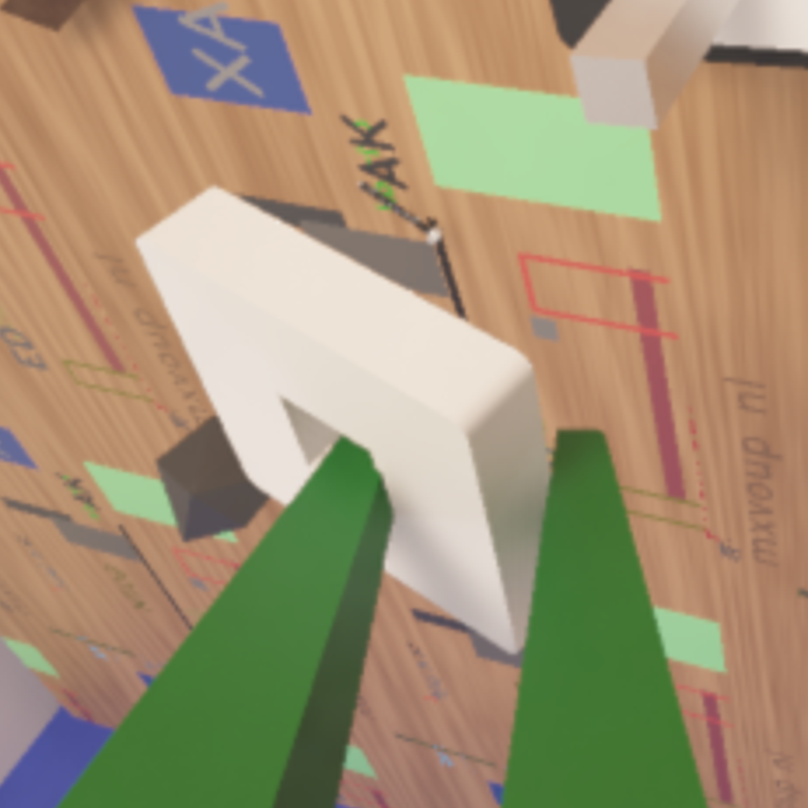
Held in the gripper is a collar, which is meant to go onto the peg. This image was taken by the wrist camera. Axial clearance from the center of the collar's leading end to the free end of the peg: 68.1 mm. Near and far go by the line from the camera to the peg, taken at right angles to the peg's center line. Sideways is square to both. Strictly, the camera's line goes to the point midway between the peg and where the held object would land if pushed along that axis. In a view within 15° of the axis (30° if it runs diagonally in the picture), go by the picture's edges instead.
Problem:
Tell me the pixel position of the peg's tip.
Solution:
(614,92)

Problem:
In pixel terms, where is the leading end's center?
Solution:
(400,400)

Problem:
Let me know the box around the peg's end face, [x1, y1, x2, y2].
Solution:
[569, 55, 657, 129]

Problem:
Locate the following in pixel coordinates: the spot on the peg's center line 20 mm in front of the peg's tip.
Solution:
(562,166)

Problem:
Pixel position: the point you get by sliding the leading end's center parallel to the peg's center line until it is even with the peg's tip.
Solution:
(614,92)

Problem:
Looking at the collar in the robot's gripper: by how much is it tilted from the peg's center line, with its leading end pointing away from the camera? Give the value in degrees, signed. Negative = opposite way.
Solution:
-9

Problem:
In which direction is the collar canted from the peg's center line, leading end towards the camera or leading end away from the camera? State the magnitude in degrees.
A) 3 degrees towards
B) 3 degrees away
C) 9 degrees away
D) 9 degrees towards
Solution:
D

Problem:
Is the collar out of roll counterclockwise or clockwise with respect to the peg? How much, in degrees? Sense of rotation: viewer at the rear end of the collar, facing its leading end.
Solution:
clockwise, 10 degrees

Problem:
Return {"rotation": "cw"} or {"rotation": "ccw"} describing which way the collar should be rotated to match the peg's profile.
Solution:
{"rotation": "ccw"}

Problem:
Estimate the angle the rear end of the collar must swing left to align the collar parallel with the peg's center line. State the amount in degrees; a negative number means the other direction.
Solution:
-11

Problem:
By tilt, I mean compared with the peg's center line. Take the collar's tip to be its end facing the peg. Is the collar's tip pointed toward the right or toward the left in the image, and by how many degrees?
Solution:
Toward the right, 11°

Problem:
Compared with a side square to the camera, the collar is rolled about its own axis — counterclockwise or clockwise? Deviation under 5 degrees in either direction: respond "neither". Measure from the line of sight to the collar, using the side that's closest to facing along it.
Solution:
counterclockwise
